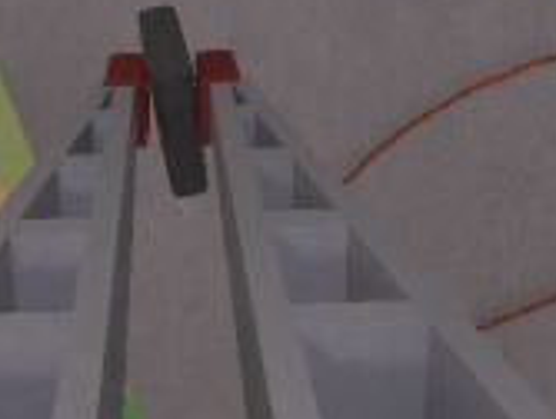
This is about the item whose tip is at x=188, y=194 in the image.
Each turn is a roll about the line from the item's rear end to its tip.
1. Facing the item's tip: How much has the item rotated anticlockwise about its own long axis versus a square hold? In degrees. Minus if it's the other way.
-9
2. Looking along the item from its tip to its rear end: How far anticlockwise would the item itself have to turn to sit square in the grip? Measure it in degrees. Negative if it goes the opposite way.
9
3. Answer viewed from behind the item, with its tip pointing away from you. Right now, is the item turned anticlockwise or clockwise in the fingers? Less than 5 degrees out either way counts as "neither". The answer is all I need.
anticlockwise
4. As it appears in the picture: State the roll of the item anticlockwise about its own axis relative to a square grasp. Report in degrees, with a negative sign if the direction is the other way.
9
